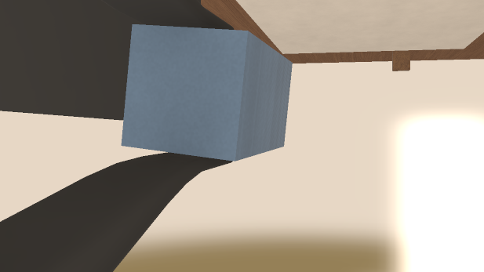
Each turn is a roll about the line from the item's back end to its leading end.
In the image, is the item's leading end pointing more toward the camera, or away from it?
Away
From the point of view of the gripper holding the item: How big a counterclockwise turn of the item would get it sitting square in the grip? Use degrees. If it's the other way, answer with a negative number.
6
